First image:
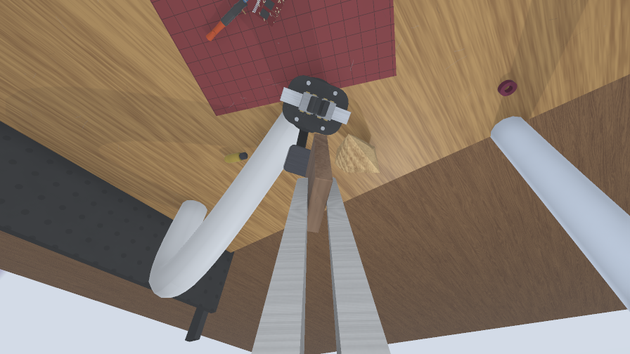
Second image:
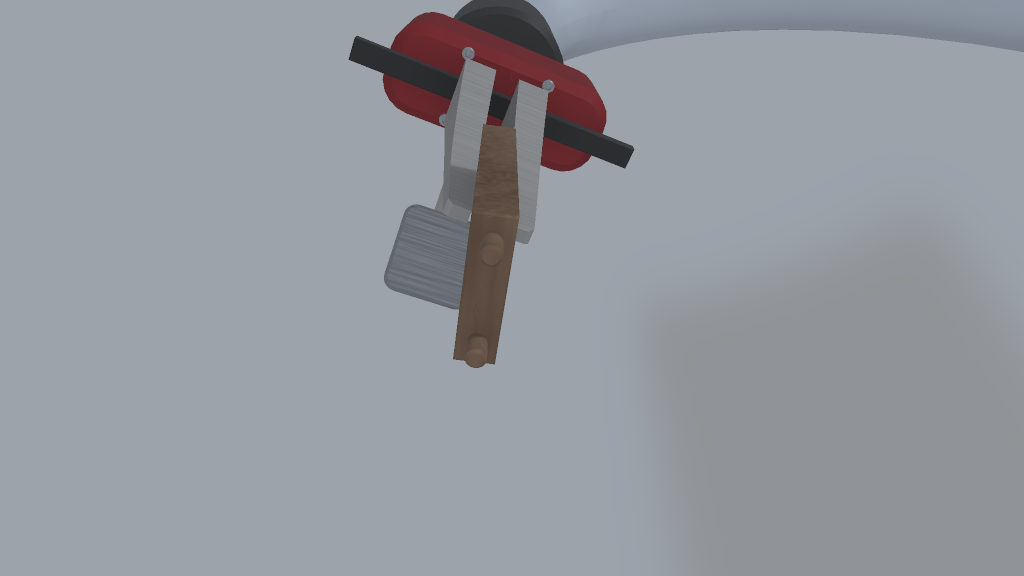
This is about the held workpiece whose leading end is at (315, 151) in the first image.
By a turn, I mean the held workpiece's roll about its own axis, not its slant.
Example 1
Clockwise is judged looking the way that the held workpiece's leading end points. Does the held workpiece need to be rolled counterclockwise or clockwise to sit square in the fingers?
counterclockwise
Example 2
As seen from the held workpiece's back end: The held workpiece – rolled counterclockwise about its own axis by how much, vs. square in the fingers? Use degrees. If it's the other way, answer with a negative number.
-13
